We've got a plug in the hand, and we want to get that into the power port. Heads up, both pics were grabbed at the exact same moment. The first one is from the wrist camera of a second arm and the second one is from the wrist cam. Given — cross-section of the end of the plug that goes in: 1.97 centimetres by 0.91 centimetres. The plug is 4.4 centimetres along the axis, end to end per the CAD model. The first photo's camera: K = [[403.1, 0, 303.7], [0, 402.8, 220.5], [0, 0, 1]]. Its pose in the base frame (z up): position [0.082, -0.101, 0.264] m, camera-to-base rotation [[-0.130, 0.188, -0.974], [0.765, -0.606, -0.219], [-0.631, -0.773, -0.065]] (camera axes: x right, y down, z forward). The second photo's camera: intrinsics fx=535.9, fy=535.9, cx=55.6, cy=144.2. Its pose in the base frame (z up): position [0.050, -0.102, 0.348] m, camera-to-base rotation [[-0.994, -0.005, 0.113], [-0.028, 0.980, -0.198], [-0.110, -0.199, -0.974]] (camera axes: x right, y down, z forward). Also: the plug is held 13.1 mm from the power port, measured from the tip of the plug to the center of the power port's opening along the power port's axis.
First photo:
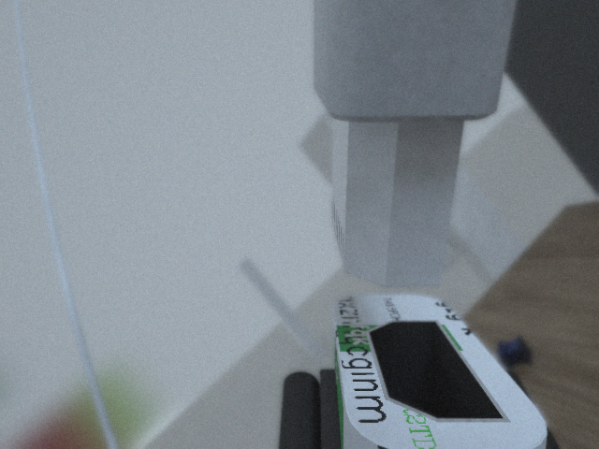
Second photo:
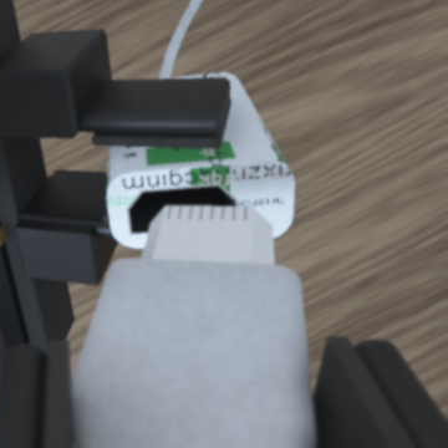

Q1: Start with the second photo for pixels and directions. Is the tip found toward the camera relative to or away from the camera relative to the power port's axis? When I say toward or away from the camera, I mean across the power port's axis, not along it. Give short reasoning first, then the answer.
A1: The second photo: tip at (209, 227), power port at (181, 209)
The first photo: tip at (374, 242), power port at (419, 360)
Let g be the gap along the axis, d the offset away from the second photo's camera, and s the offset to the right in the second photo
s ≈ 4.2 mm
In the second photo it looks 3.7 mm out along the axis: 0.56 g + 0.83 d - 0.03 s = 3.7
In the first photo it looks 12.5 mm out along the axis: 0.87 g + 0.19 d + 0.45 s = 12.5
Solving: g = 13.1 mm, d = -4.2 mm
=> toward
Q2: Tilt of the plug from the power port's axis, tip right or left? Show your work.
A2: Tip at (209, 227)
30 mm back along its center line: (192, 375)
If it were straight, that would be at (247, 376)
The difference has a component of 54.5 px left
At about 8.51 px/mm, that's 54.5 / 8.51 = 6.4 mm
Its rear end leans asin(6.4 / 30) = 12° that way, so its tip points right
=> right
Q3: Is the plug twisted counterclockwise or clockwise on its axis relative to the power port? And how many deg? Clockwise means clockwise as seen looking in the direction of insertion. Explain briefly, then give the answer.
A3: Across its tip, its midline runs from (151, 226) to (273, 229)
Matched to the power port, that would run from (151, 224) to (273, 231)
So it's rolled about 3° counterclockwise
=> counterclockwise, 3°
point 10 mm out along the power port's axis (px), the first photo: (422, 277)
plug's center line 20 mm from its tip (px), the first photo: (386, 62)
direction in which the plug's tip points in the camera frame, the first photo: [0.01, 0.92, 0.39]
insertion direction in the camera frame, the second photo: [0.10, -0.45, 0.88]
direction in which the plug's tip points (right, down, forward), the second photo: [0.31, -0.47, 0.82]
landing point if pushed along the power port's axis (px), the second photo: (199, 186)
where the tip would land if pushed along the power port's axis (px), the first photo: (372, 345)
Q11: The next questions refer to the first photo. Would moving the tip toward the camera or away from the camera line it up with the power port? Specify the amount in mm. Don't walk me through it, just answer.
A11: toward, 2.5 mm
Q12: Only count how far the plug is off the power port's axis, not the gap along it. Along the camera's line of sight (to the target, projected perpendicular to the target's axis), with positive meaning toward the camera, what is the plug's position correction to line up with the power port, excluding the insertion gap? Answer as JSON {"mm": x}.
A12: {"mm": 2.5}
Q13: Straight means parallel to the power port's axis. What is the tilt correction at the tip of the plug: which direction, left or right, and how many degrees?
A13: Right, 3°
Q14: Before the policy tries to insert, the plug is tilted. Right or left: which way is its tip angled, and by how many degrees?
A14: Left, 3 degrees
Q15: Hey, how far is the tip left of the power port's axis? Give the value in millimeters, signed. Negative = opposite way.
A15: 5.5
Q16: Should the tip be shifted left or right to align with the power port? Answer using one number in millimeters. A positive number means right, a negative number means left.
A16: 5.5
